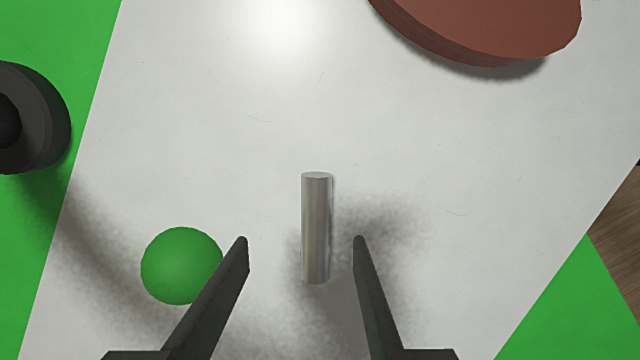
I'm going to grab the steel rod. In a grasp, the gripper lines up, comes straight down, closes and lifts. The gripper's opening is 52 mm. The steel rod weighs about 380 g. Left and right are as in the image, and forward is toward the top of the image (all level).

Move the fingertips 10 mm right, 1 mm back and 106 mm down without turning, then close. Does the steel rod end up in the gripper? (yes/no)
yes

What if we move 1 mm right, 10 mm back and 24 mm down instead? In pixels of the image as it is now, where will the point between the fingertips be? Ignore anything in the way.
[305, 252]

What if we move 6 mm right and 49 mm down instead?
[314, 220]

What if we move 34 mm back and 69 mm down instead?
[307, 253]

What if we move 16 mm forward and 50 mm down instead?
[305, 196]

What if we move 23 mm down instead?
[303, 236]

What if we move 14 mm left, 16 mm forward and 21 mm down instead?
[278, 210]

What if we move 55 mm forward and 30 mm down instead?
[303, 140]
